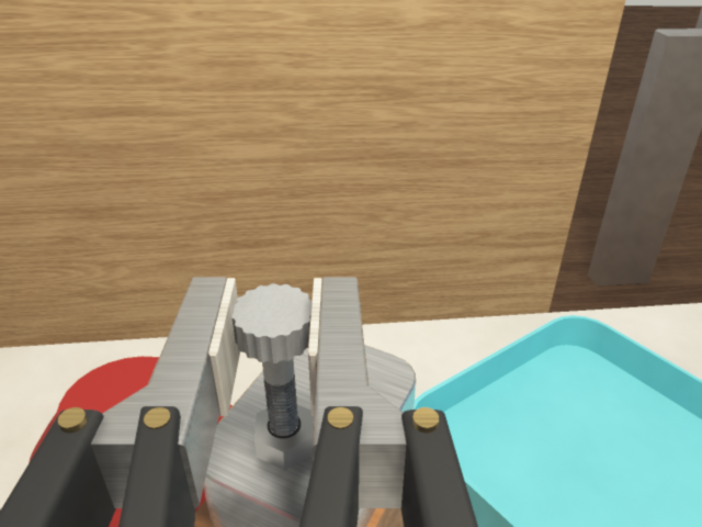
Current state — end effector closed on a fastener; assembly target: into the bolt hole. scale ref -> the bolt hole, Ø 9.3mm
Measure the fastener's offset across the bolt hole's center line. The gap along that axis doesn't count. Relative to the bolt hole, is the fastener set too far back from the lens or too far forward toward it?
Too far forward toward the lens, 1.0 mm.

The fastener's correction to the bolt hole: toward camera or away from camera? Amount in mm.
Away from camera, 1.0 mm.

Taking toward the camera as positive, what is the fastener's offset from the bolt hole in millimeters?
1.0 mm
